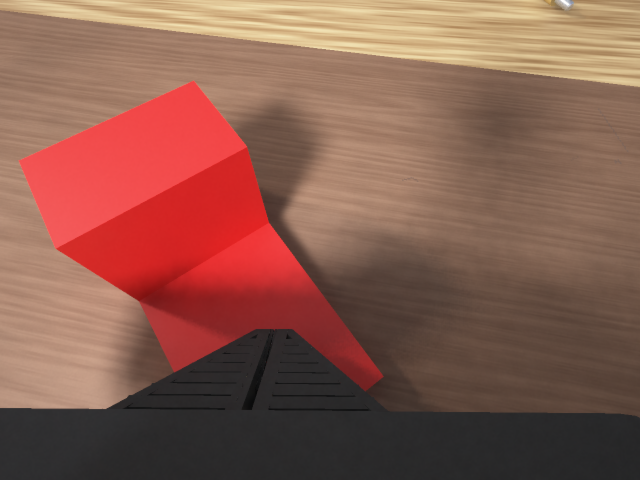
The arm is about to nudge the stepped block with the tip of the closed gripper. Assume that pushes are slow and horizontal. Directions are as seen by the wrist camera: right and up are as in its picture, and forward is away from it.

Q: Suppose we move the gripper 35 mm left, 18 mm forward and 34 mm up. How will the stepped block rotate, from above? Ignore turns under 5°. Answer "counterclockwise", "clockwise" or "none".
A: none

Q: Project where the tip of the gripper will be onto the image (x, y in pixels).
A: (188, 231)

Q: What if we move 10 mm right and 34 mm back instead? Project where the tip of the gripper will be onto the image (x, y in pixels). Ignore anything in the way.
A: (297, 373)
